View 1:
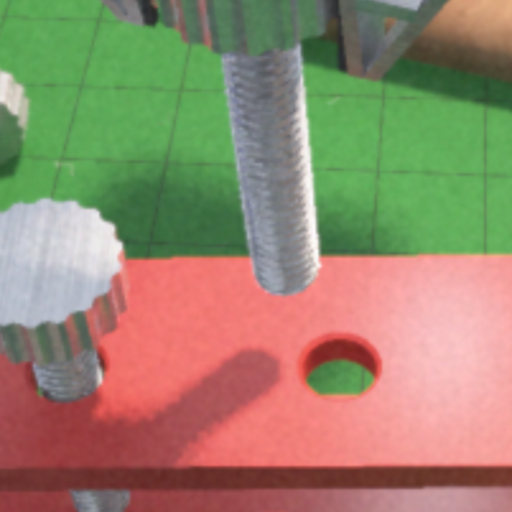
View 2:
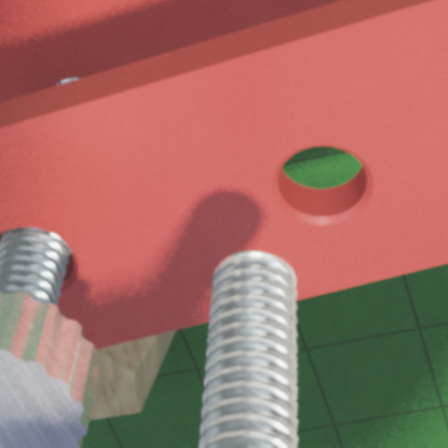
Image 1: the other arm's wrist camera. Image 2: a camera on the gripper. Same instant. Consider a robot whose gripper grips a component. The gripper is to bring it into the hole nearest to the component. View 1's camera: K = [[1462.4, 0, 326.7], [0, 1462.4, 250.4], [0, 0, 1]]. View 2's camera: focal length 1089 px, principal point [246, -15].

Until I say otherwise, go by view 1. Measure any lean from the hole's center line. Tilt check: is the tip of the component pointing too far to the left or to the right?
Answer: right
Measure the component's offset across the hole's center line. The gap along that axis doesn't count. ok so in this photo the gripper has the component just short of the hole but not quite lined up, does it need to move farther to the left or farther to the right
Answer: farther to the right
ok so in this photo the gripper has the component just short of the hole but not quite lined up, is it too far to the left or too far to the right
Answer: too far to the left
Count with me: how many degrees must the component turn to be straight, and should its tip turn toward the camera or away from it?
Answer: 3 degrees, toward the camera.
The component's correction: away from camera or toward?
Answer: Toward the camera.
